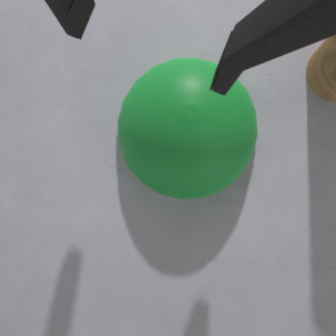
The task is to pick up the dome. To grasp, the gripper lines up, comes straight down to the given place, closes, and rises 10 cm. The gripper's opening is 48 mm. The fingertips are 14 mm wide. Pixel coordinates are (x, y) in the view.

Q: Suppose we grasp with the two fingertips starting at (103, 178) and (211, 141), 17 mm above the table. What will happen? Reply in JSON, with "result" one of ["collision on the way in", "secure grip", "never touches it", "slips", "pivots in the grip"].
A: {"result": "collision on the way in"}
